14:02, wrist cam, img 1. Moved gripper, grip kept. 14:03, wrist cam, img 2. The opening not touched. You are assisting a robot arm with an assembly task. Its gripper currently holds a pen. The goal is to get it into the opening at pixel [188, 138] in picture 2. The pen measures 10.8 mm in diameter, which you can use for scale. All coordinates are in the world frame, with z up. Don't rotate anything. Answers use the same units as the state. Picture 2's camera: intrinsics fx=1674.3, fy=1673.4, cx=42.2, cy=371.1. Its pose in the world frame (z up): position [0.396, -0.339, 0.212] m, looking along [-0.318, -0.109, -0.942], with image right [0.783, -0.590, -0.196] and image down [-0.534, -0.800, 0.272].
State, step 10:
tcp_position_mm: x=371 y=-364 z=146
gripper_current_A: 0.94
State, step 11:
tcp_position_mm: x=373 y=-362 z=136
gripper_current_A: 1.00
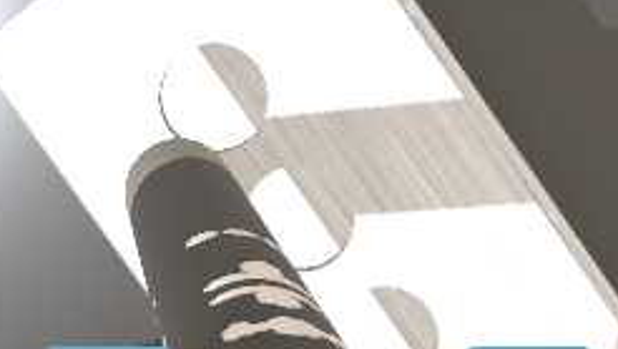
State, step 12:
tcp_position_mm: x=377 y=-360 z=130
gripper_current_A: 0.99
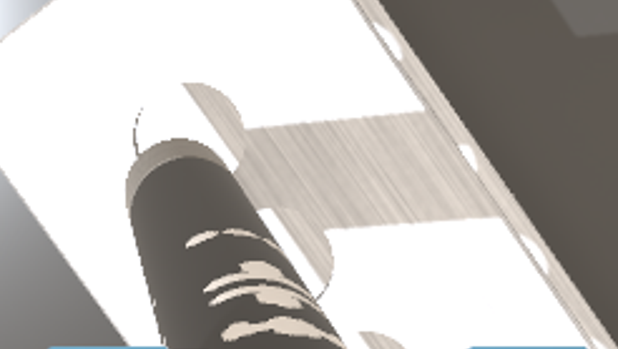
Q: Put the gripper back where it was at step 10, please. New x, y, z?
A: x=371 y=-364 z=146
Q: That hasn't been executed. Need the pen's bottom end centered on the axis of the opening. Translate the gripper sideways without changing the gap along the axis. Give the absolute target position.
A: x=381 y=-356 z=130
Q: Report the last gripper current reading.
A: 0.99 A
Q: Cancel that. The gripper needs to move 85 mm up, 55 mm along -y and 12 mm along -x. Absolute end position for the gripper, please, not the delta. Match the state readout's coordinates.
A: x=365 y=-415 z=215
